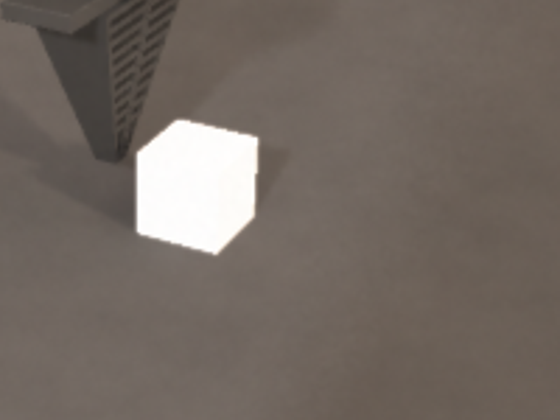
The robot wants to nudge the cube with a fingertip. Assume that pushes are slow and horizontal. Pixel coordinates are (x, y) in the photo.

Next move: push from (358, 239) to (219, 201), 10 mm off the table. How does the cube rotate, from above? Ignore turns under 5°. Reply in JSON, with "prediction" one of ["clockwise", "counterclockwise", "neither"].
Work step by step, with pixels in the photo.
In the photo, it goes mostly left.
The center of mass is at (196, 185). Projected to the push's height, it's at (196, 195).
The push's line passes through the center of mass.
Pushing left, through the center of mass, slides it with almost no turn.
Answer: {"prediction": "neither"}
